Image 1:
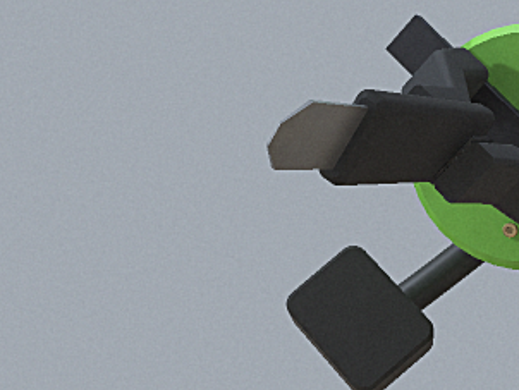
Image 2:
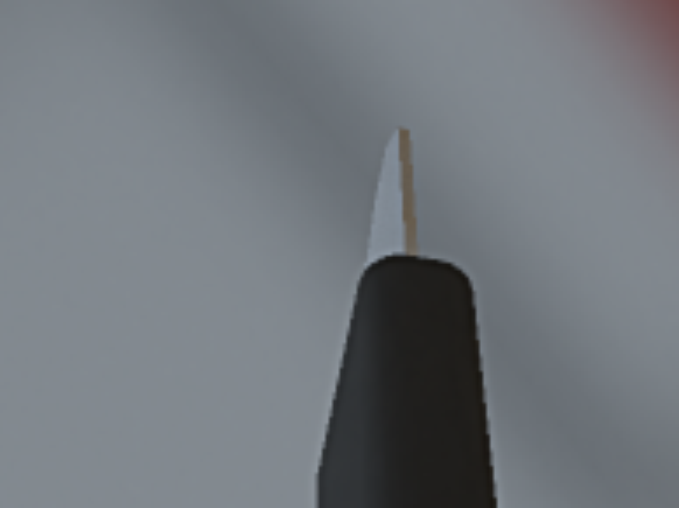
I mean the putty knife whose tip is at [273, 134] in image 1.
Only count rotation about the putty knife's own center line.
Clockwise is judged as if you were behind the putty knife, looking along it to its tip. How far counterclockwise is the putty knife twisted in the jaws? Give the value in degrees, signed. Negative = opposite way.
-12

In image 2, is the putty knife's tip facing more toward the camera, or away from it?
away

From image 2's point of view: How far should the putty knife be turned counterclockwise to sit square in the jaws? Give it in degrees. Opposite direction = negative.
12

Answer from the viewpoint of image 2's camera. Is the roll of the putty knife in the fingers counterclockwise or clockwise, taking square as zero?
clockwise

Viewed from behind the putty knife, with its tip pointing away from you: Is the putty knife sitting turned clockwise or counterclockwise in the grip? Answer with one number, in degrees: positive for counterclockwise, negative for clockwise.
-12
